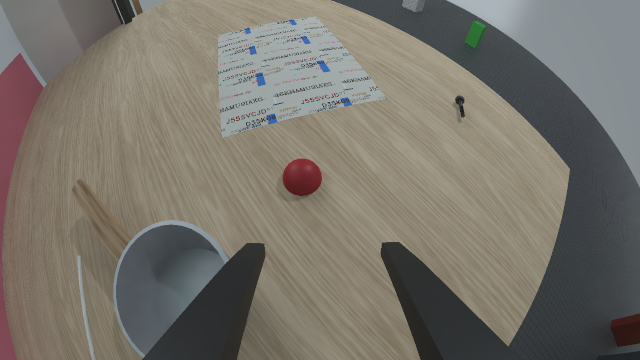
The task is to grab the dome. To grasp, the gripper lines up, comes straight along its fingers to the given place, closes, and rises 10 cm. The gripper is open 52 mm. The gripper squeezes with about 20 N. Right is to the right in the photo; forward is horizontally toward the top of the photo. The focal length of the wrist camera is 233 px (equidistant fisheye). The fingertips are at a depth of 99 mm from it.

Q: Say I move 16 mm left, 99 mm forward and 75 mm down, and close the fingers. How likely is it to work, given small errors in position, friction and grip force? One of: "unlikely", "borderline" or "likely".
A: unlikely
